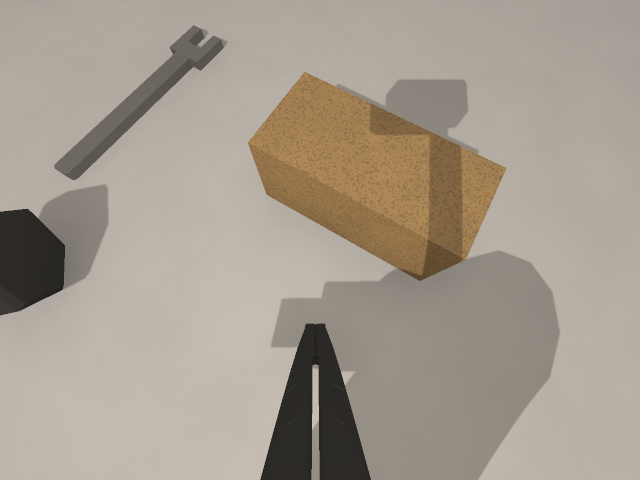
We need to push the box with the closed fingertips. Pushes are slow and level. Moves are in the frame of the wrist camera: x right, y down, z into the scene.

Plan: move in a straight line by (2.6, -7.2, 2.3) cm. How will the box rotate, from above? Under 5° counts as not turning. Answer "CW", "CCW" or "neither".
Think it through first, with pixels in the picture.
The push goes from (315, 328) to (355, 207).
In the picture, it goes mostly up.
The center of mass is at (366, 183). Projected to the push's height, it's at (362, 195).
The push's line passes through the center of mass.
Pushing up, through the center of mass, slides it with almost no turn.
Answer: neither

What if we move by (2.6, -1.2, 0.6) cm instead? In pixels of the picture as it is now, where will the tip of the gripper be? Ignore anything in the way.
(359, 304)
